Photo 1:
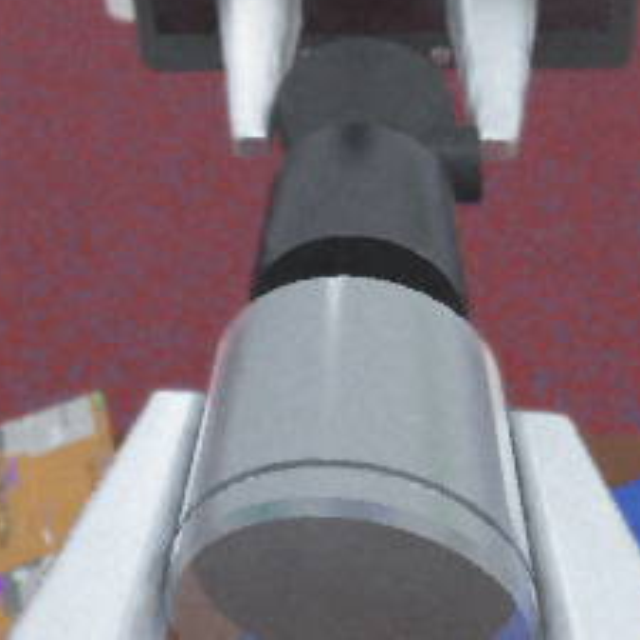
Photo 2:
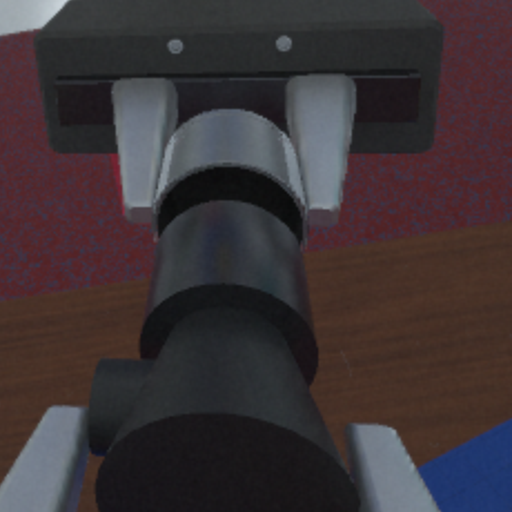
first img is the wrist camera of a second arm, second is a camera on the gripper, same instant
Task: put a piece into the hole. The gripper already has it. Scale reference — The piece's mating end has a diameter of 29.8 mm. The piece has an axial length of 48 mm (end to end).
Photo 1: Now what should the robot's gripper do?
It's lined up and straight, so push it straight in.
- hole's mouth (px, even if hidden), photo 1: [354, 384]
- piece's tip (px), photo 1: [356, 320]
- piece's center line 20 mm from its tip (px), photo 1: [360, 217]
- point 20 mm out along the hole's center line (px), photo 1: [358, 262]
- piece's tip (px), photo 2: [228, 259]
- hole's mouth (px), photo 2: [228, 229]
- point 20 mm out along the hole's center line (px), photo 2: [228, 296]
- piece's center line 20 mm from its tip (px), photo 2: [227, 337]
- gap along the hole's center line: 9.6 mm
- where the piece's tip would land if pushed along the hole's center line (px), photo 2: [228, 229]
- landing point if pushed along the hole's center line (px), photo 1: [354, 384]
